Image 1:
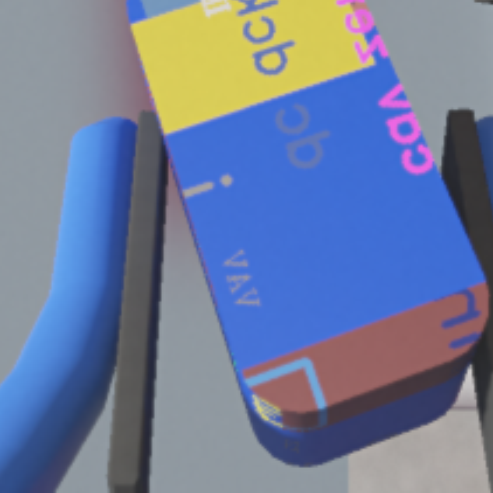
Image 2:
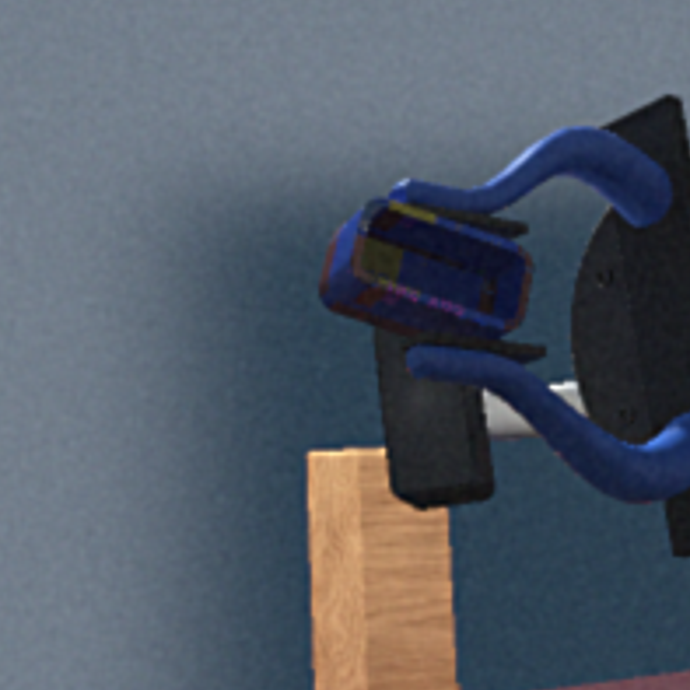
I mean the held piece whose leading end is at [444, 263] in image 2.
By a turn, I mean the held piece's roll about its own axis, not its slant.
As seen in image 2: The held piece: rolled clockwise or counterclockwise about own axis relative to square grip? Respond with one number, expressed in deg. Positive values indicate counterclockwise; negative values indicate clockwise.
-18.3

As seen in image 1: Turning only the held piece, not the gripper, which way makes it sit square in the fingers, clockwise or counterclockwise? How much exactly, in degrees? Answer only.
clockwise, 18.3 deg

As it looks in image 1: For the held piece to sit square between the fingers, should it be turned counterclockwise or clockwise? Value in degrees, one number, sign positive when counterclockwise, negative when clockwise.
-18.3
